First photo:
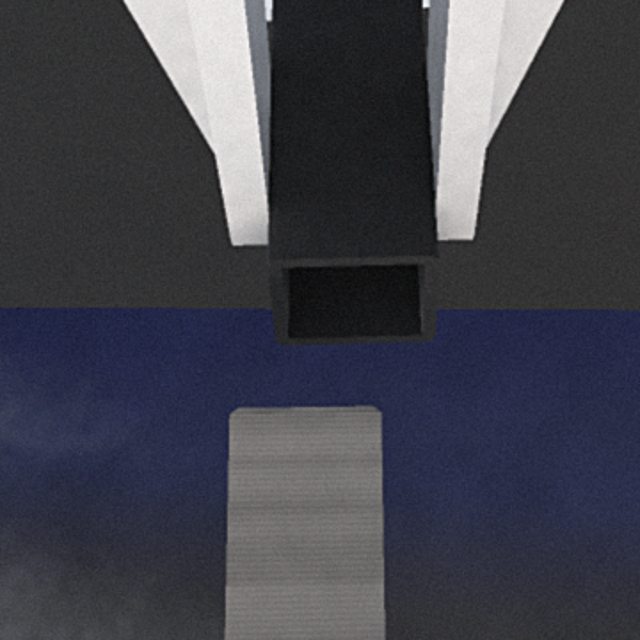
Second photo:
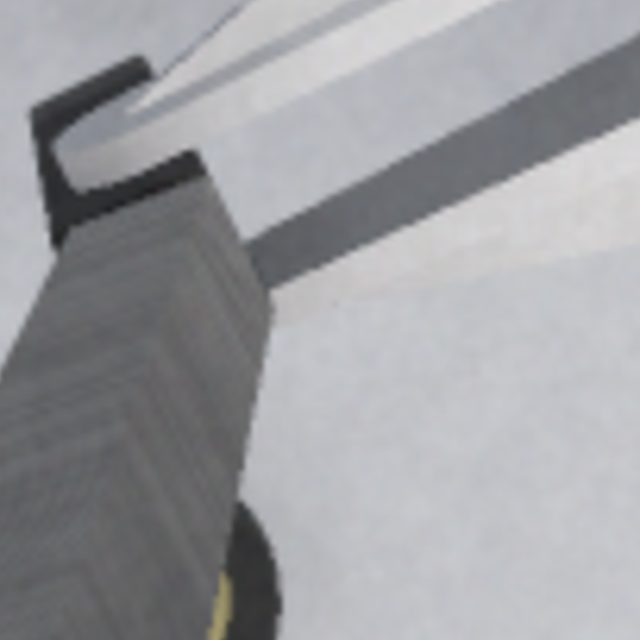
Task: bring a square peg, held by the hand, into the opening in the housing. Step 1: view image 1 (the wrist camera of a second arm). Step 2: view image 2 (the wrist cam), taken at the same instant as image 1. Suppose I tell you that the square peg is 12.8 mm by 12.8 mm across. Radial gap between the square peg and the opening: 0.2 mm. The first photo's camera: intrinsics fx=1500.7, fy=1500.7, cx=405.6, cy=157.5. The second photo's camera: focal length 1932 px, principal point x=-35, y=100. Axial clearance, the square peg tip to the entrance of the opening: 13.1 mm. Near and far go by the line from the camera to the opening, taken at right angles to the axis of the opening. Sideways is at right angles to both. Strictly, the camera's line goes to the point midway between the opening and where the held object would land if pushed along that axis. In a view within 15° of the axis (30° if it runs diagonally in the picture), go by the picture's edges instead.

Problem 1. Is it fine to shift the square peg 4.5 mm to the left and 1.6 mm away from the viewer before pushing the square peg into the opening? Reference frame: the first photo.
No. That move goes the wrong way. Swing the square peg's rear end 15° toward the viewer, pivoting on its tip. Move the square peg 4.5 mm to the right and 1.6 mm away from the viewer. Then slide it straight in.
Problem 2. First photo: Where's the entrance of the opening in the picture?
x=354, y=302
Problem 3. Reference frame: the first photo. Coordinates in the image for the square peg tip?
x=307, y=421
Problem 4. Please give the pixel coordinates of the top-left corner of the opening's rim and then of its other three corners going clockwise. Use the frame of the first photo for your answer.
x=281, y=267, x=425, y=263, x=421, y=335, x=288, y=339
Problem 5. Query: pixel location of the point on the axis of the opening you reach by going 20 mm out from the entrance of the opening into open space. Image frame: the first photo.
x=359, y=500
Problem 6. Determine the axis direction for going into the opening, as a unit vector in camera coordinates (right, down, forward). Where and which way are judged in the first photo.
[-0.04, -0.80, 0.59]
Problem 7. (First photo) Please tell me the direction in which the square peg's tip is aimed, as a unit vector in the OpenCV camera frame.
[-0.02, -0.93, 0.37]
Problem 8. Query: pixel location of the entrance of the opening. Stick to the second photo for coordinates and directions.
x=162, y=274
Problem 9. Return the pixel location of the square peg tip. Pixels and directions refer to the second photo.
x=173, y=265
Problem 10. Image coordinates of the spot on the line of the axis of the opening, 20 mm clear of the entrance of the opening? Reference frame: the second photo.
x=188, y=345
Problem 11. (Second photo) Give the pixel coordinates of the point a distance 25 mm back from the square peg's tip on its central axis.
x=129, y=393
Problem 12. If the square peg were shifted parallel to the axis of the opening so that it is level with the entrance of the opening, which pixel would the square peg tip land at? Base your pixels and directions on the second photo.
x=157, y=224
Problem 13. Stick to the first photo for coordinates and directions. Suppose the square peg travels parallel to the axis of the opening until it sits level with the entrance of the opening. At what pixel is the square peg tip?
x=307, y=294
